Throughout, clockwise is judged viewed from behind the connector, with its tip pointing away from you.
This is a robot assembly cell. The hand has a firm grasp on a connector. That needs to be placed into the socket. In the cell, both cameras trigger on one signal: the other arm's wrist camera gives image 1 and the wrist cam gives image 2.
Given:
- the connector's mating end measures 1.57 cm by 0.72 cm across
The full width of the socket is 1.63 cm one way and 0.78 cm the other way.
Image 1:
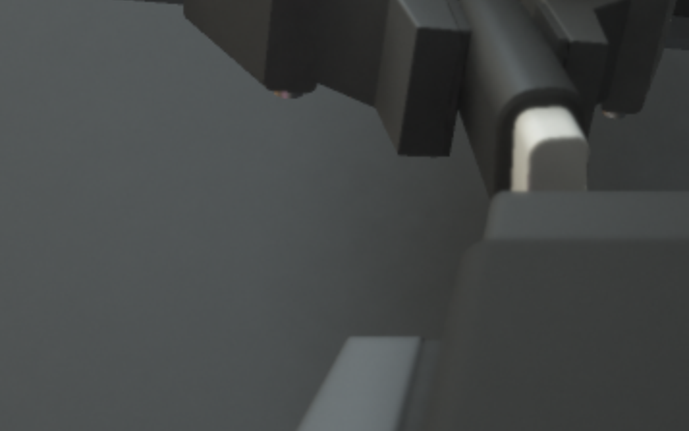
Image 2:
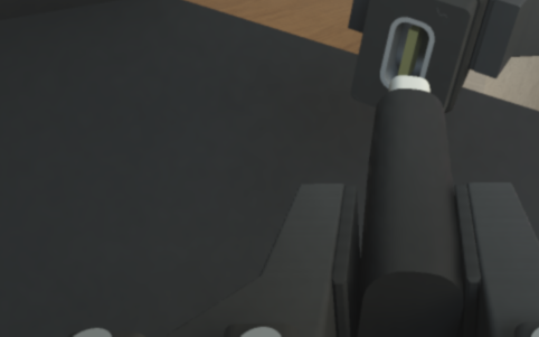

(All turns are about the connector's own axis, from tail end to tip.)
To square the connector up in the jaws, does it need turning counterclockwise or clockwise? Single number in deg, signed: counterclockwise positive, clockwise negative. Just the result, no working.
8
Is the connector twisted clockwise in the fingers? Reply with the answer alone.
Yes
